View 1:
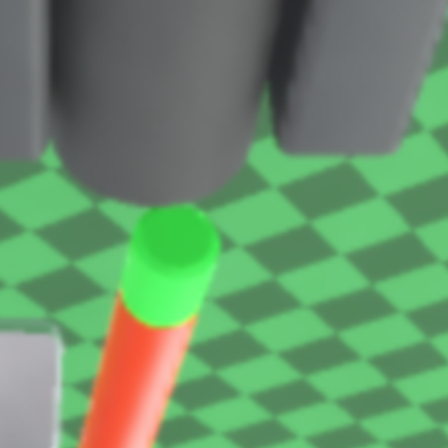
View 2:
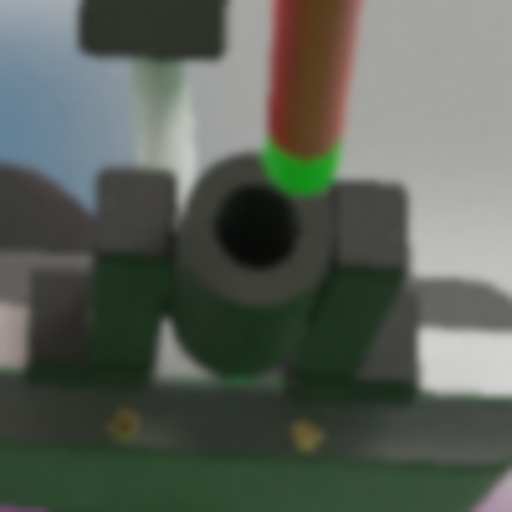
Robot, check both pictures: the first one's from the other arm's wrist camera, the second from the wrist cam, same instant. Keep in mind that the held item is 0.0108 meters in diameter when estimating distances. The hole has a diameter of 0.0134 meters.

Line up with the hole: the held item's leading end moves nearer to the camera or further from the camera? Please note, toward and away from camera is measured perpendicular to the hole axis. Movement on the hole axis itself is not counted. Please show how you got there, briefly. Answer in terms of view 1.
Leading end at [177, 236], hole at [150, 119]
Gap along the axis ≈ 21.5 mm
Pushed straight in, it lands at [191, 138]
Its miss has a component of 14.3 px nearer to the camera
Scale that way ≈ 7.31 px/mm
Offset = 14.3 / 7.31 = 2.0 mm
Answer: Further
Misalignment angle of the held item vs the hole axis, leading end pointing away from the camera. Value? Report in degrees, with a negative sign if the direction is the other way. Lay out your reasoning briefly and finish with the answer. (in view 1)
Leading end at [177, 236]
50 mm back along its center line: [128, 400]
If it were straight, that would be at [152, 404]
The difference has a component of 0.2 px further from the camera
At about 6.1 px/mm, that's 0.2 / 6.1 = 0.0 mm
Its tail end leans asin(0.0 / 50) = 0° that way
Answer: 0
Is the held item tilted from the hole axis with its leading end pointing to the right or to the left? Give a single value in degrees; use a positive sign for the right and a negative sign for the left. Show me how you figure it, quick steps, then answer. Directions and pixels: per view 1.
Leading end at [177, 236]
50 mm back along its center line: [128, 400]
If it were straight, that would be at [152, 404]
The difference has a component of 25.2 px to the left
At about 6.65 px/mm, that's 25.2 / 6.65 = 3.8 mm
Its tail end leans asin(3.8 / 50) = 4° that way, so its leading end points to the right
Answer: 4
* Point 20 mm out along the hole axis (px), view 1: [140, 211]
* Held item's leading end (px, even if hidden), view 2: [301, 160]
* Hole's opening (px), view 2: [257, 226]
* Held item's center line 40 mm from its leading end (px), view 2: [312, 49]
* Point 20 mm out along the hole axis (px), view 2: [269, 180]
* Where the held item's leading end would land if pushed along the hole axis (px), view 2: [286, 210]
